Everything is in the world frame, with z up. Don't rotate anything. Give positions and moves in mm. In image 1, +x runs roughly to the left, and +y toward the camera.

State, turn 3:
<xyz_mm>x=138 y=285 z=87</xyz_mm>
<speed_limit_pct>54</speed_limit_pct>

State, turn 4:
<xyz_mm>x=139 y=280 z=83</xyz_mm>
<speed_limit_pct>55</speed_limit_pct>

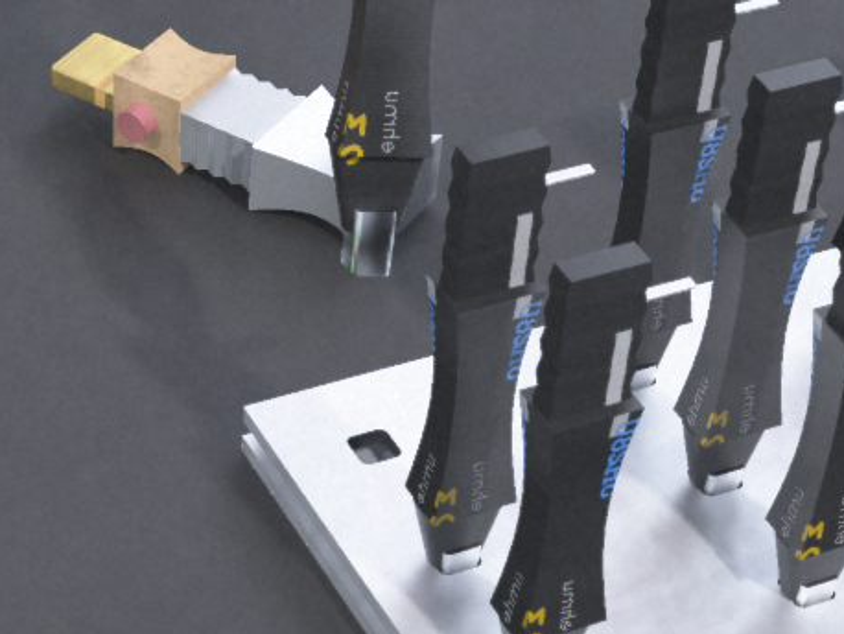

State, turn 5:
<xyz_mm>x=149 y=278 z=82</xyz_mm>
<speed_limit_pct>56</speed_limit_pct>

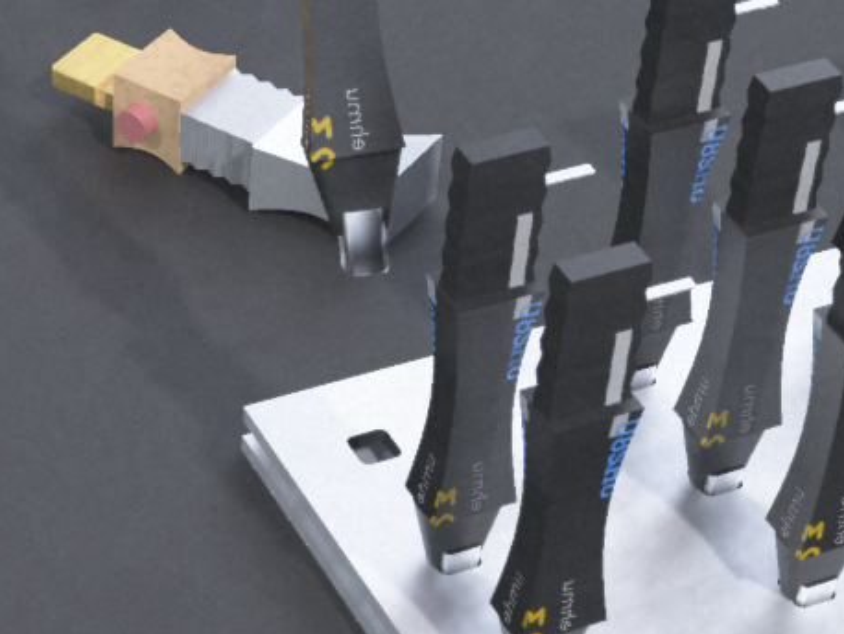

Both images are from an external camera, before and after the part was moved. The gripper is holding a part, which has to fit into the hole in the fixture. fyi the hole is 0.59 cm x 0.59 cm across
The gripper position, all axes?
x=149 y=278 z=82
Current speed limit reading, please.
56%
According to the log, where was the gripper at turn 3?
x=138 y=285 z=87
